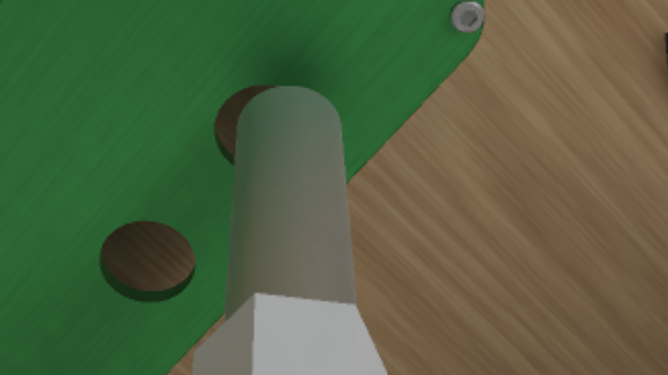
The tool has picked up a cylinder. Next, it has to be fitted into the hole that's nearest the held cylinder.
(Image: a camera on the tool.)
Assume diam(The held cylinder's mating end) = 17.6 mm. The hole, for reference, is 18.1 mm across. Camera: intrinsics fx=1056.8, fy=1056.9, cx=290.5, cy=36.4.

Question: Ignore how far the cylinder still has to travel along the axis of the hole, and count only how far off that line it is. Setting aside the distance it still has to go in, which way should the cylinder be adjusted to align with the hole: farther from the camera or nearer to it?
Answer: Farther
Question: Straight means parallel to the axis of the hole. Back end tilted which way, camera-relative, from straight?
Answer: Away from the camera.
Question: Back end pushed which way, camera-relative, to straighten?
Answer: Toward the camera.
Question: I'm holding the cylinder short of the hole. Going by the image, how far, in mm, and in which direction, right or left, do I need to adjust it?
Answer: 4.2 mm, left
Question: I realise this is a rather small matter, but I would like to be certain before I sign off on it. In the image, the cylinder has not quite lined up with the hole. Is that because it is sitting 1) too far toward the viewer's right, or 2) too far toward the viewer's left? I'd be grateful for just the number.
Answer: 1
